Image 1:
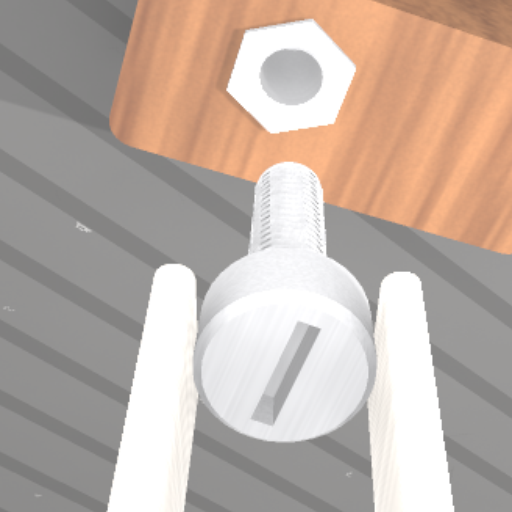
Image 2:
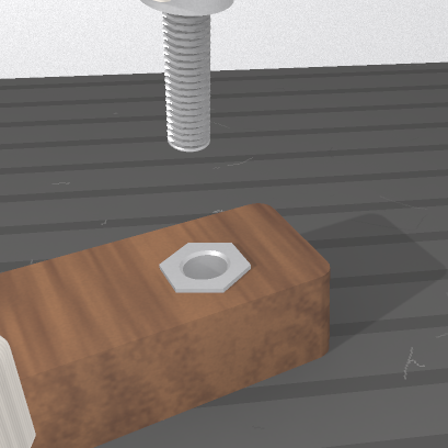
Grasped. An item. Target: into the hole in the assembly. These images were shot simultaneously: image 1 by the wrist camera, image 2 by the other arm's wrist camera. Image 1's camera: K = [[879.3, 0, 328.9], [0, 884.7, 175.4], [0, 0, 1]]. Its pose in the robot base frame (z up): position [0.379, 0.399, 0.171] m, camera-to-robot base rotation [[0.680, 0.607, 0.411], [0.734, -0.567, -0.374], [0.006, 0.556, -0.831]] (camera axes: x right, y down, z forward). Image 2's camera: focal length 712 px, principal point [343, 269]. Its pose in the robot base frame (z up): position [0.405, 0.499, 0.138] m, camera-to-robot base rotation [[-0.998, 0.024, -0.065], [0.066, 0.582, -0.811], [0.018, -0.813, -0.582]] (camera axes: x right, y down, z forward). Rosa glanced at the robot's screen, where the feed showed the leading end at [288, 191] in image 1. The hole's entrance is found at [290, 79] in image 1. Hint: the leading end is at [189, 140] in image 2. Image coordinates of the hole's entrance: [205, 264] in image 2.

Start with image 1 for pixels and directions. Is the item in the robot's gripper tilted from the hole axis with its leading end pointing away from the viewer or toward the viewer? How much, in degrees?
away, 10°

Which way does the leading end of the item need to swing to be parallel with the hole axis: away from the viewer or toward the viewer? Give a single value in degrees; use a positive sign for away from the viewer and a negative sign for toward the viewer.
-10

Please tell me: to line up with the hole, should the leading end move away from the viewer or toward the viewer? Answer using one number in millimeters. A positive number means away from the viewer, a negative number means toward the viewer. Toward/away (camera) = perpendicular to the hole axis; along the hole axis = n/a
0.4

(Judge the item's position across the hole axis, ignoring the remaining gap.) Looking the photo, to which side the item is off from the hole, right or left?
Right

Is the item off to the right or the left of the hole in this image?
The right

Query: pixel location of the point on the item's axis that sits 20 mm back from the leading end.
[287, 259]

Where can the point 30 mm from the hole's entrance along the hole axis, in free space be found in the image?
[284, 171]

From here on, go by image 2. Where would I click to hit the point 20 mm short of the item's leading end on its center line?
[187, 61]

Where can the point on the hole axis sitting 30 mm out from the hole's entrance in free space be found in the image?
[193, 161]

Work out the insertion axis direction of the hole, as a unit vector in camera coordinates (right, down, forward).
[-0.02, 0.81, 0.58]

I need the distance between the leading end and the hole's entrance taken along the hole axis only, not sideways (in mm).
35.7 mm

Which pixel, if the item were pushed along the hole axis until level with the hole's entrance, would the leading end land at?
[203, 266]

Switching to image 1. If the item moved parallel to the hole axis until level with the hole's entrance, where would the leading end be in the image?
[295, 77]
